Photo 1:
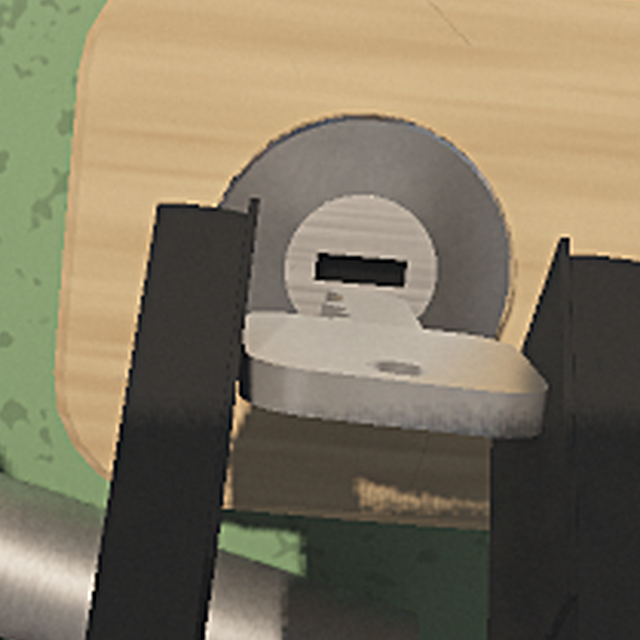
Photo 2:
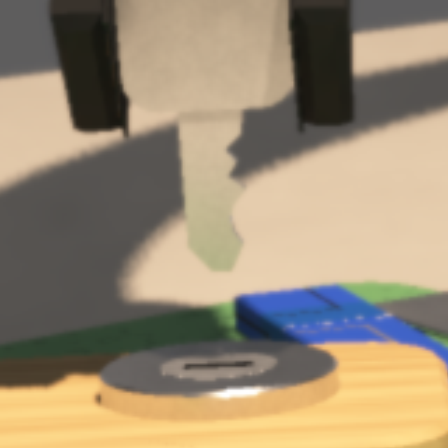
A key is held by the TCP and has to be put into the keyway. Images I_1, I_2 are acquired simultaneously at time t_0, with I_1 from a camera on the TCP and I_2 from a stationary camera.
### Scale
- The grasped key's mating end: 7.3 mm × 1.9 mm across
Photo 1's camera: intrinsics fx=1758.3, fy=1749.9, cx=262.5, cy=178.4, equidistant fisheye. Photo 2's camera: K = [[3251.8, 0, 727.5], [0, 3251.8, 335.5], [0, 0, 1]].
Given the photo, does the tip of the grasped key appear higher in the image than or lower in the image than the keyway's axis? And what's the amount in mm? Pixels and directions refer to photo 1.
Lower, 0.5 mm
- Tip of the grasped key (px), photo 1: [355, 299]
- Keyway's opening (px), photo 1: [360, 270]
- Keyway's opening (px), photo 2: [219, 365]
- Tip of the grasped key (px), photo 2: [222, 269]
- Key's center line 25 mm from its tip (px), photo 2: [207, 52]
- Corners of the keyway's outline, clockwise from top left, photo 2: [184, 364], [254, 361], [253, 366], [183, 369]
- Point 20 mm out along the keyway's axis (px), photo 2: [209, 193]
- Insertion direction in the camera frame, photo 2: [0.02, 0.98, 0.22]
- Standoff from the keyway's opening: 11.0 mm
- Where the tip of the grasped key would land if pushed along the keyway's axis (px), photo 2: [228, 363]
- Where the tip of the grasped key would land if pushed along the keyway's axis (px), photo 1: [348, 276]
